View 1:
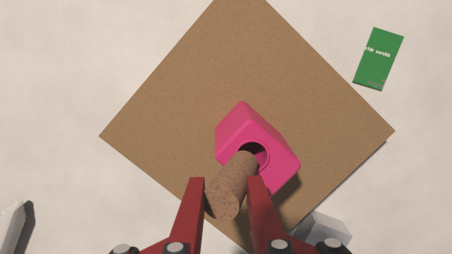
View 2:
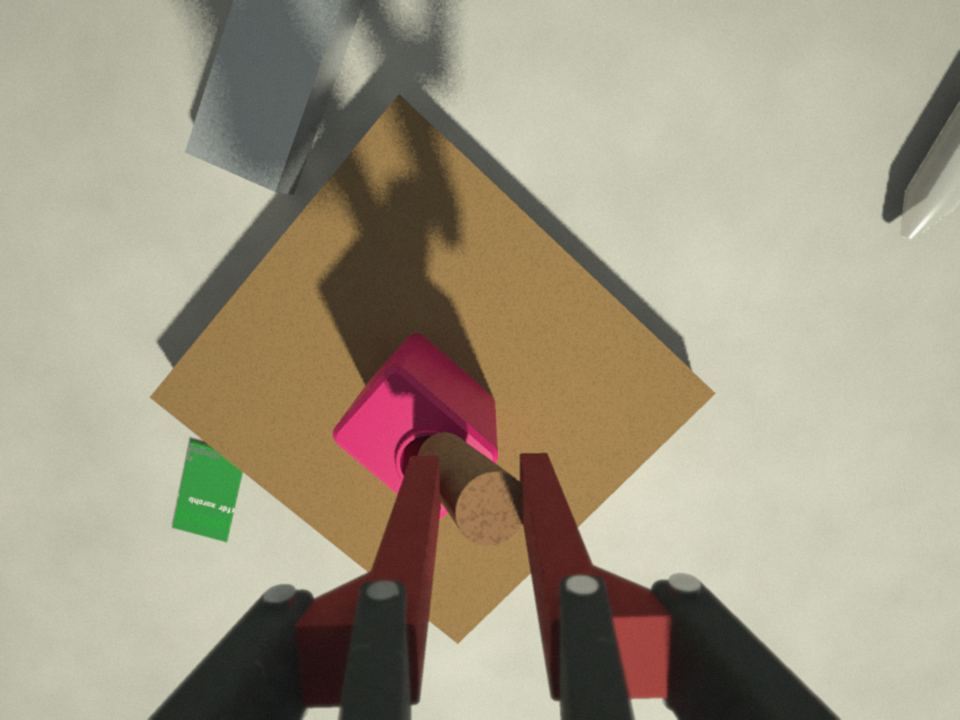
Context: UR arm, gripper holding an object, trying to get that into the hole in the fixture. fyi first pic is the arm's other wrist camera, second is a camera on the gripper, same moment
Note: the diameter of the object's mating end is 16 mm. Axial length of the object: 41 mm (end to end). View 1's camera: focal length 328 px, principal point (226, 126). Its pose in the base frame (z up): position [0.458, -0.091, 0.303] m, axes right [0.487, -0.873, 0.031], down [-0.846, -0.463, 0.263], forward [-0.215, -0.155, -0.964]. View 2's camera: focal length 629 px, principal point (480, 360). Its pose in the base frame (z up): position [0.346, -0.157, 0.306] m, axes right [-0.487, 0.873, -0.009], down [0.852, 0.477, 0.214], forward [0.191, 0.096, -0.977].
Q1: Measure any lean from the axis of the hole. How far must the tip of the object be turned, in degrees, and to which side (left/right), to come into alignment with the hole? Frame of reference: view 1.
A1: 20 degrees, left
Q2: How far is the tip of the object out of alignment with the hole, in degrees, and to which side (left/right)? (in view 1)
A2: 20 degrees, right
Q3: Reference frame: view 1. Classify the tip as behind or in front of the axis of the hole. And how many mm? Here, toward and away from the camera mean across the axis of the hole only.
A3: behind, 1.5 mm
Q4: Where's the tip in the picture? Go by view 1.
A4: (244, 163)
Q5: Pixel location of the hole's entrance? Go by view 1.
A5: (251, 156)
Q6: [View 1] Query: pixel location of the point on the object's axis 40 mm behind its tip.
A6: (220, 202)
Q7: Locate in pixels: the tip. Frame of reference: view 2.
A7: (442, 457)
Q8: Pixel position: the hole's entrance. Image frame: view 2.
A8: (428, 463)
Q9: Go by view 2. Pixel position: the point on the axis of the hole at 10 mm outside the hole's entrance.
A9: (425, 477)
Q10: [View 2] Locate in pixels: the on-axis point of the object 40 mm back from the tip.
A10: (491, 507)
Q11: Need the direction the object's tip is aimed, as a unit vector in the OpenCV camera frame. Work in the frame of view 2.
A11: [-0.32, -0.13, 0.94]
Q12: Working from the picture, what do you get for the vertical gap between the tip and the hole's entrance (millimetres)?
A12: 2.6 mm
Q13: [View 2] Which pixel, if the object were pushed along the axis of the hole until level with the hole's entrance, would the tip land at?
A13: (443, 454)
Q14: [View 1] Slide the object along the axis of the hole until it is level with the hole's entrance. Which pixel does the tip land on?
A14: (243, 161)
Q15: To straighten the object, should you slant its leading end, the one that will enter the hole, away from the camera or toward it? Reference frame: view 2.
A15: toward
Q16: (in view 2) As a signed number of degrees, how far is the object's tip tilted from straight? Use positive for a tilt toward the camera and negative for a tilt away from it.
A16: -8°
